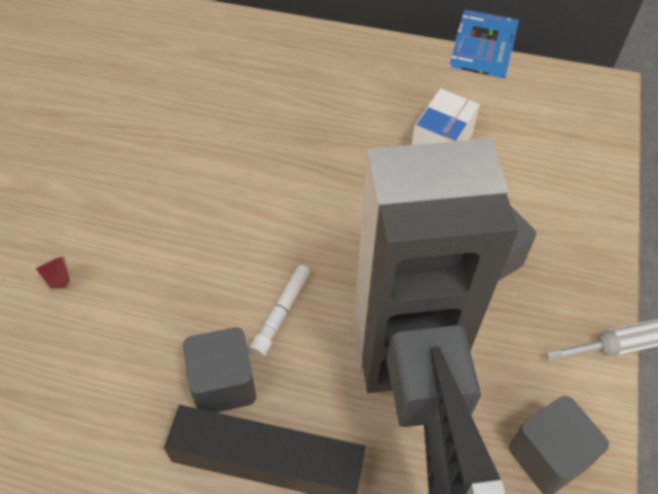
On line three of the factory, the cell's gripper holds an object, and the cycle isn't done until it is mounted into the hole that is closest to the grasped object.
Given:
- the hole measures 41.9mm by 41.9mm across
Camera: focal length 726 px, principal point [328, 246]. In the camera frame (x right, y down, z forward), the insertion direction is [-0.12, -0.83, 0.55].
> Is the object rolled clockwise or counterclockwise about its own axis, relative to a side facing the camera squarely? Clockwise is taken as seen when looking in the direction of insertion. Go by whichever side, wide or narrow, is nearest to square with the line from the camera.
clockwise
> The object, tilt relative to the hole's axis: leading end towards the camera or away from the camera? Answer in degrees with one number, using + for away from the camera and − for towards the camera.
0
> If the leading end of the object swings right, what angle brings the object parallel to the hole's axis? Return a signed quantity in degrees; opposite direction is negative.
0
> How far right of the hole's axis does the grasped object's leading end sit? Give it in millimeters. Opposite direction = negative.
-0.3
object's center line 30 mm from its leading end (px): [435, 395]
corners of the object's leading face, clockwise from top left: [391, 332], [466, 324], [454, 356], [385, 364]
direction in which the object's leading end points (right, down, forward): [-0.13, -0.83, 0.55]
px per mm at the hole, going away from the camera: 0.8
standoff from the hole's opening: 10.2 mm
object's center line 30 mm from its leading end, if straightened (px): [435, 395]
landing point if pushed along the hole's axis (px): [421, 328]
